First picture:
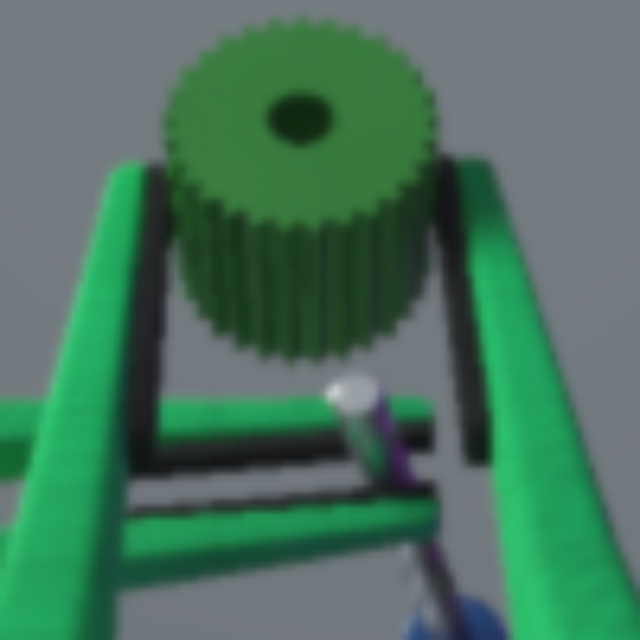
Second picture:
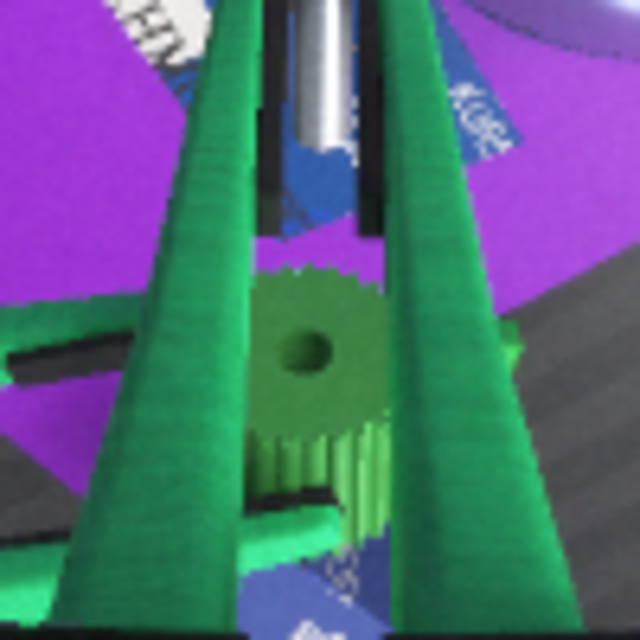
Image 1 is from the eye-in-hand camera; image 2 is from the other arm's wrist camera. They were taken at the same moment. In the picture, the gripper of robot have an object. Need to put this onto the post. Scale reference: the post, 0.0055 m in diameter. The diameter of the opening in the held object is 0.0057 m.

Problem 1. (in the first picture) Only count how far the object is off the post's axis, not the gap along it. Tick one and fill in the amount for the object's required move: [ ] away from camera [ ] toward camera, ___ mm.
Away from camera, 1.3 mm
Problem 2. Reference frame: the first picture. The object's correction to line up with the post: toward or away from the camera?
Away
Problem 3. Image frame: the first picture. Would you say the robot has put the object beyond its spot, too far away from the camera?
No
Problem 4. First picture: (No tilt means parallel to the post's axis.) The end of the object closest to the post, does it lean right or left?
It leans left.
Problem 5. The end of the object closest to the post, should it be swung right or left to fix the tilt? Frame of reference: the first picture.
It should be swung right.
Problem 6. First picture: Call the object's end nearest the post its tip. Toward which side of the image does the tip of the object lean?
Left
